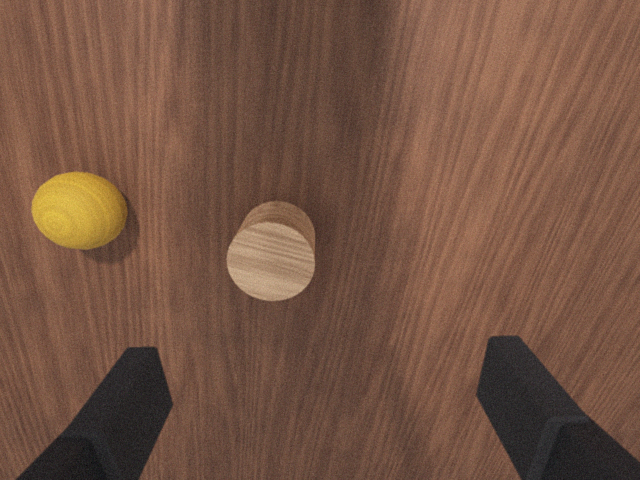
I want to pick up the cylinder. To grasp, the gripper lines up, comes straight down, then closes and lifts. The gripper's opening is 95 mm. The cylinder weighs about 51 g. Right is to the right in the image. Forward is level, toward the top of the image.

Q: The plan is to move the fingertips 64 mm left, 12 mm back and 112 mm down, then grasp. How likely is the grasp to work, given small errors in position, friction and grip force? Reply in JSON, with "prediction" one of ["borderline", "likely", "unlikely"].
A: {"prediction": "unlikely"}

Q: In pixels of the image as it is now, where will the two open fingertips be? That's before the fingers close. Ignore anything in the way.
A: [142, 253] and [293, 248]

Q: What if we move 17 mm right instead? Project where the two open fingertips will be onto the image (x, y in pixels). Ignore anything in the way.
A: [221, 376] and [535, 366]

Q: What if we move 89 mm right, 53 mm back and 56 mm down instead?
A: [399, 367] and [579, 362]
